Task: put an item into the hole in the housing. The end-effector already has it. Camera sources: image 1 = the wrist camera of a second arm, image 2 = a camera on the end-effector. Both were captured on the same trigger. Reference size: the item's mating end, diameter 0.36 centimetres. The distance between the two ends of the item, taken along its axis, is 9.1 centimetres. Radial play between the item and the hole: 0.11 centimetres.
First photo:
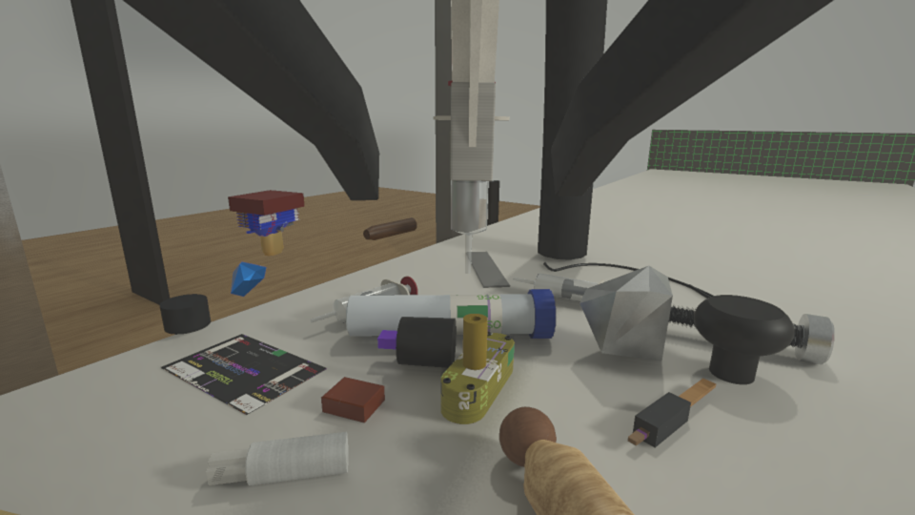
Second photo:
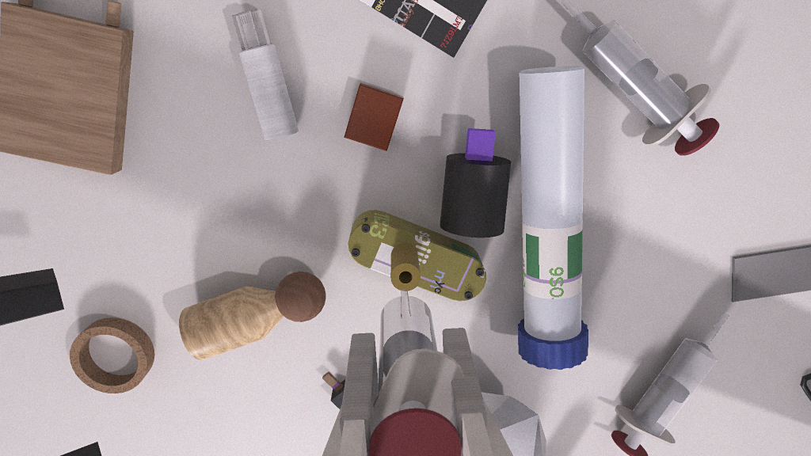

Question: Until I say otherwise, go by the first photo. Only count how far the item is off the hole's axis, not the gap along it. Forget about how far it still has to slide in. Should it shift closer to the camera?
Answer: No
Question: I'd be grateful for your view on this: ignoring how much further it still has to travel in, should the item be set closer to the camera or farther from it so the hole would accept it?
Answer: farther
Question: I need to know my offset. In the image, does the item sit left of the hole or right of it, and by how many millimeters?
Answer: Left of it, 4.4 mm
